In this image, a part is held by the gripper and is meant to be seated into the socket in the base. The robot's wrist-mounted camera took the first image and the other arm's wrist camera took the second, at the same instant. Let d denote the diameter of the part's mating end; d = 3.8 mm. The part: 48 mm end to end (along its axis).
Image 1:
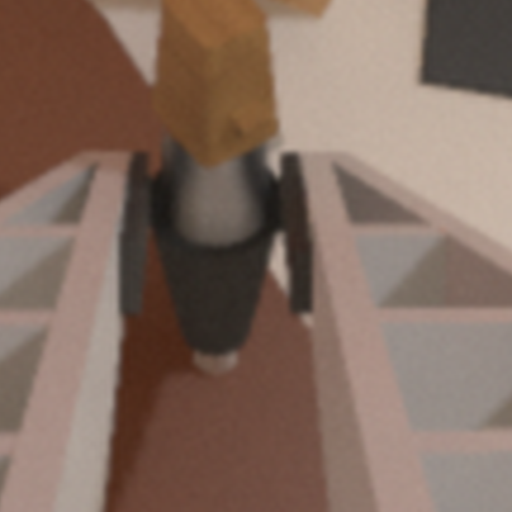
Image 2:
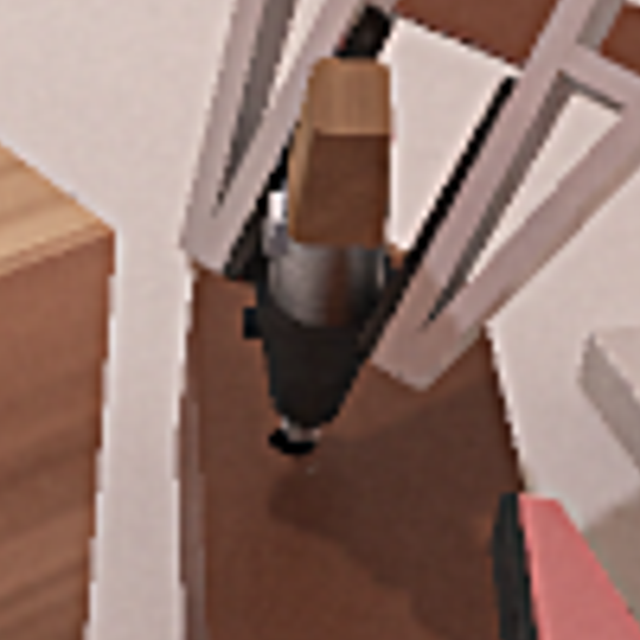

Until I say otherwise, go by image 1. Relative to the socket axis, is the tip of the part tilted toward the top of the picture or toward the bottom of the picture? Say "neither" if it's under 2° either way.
down
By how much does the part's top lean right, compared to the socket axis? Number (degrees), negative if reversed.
-9.0
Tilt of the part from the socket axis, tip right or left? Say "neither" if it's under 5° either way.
right
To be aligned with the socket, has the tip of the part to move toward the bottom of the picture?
no
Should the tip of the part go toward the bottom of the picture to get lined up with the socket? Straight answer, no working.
no
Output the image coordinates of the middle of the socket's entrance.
(214, 342)
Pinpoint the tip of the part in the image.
(215, 357)
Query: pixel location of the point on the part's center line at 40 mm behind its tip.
(214, 76)
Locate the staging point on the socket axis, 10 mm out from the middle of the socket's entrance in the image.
(231, 316)
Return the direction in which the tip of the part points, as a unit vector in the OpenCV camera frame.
[-0.03, 0.61, 0.79]
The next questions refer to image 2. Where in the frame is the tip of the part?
(302, 425)
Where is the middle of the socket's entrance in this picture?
(293, 441)
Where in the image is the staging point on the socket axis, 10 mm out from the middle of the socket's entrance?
(306, 353)
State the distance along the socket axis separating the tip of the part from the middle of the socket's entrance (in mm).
1 mm
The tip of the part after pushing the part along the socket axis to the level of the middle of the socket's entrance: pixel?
(301, 431)
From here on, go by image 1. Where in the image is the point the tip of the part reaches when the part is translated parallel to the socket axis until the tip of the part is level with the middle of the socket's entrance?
(214, 359)
